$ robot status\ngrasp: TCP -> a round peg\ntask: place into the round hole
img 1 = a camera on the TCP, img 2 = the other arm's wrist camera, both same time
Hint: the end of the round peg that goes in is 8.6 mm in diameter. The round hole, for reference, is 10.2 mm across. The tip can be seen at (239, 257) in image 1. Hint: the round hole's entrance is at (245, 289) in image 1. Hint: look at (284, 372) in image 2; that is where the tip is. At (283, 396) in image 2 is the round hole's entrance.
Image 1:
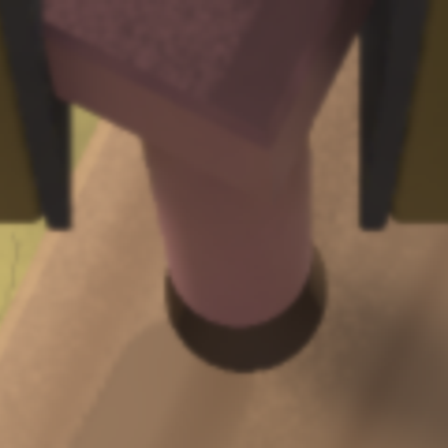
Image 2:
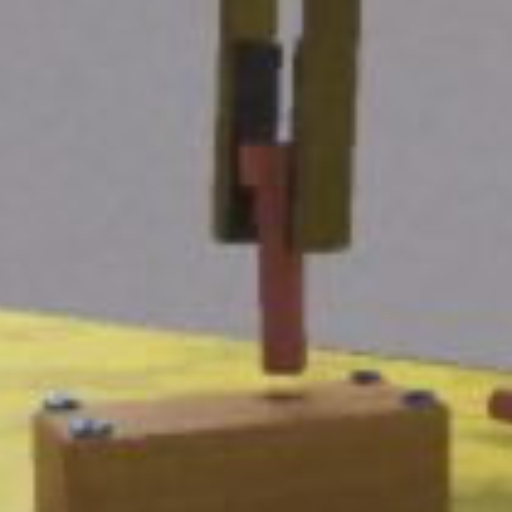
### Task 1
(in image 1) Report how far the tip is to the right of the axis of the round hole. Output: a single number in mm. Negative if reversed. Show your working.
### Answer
Tip at (239, 257), round hole at (245, 289)
Gap along the axis ≈ 4.4 mm
Pushed straight in, it lands at (242, 278)
Its miss has a component of 2.4 px to the left
Scale that way ≈ 16.13 px/mm
Offset = 2.4 / 16.13 = 0.1 mm
Answer: -0.1
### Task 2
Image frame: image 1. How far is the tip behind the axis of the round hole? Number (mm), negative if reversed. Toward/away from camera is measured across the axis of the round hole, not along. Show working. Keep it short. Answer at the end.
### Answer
Image 1: tip at (239, 257), round hole at (245, 289)
Image 2: tip at (284, 372), round hole at (283, 396)
Let g be the gap along the axis, d the offset away from image 1's camera, and s the offset to the right in image 1
s ≈ -0.2 mm
In image 1 it looks 1.9 mm out along the axis: 0.27 g + 0.96 d = 1.9
In image 2 it looks 4.5 mm out along the axis: 0.98 g + 0.14 d - 0.11 s = 4.5
Solving: g = 4.5 mm, d = 0.7 mm
Answer: 0.7
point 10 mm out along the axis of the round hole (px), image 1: (240, 241)
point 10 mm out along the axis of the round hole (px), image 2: (281, 344)
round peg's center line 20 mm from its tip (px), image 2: (281, 268)
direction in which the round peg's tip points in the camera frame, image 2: [0.01, 0.99, 0.12]
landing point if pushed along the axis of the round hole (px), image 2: (284, 395)
